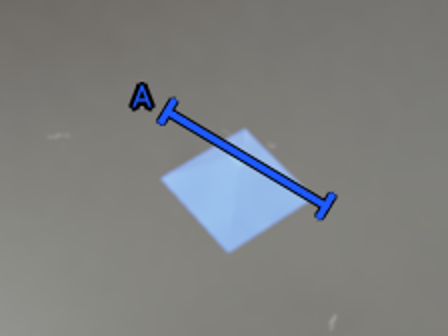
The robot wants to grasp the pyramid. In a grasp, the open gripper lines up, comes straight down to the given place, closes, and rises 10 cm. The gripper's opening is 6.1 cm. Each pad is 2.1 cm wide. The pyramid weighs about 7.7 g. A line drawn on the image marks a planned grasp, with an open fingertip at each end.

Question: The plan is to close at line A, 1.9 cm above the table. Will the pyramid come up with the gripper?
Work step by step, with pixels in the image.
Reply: Open fingertips: (167, 111) and (325, 206)
Way in: clear.
Between the pads: nothing. They close 0.2 cm short of it.
Answer: No.
